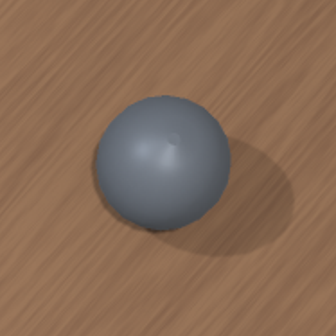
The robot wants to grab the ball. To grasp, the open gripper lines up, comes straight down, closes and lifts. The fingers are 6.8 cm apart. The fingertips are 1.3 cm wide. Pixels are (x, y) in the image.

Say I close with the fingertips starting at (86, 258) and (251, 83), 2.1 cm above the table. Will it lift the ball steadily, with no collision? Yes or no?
Yes
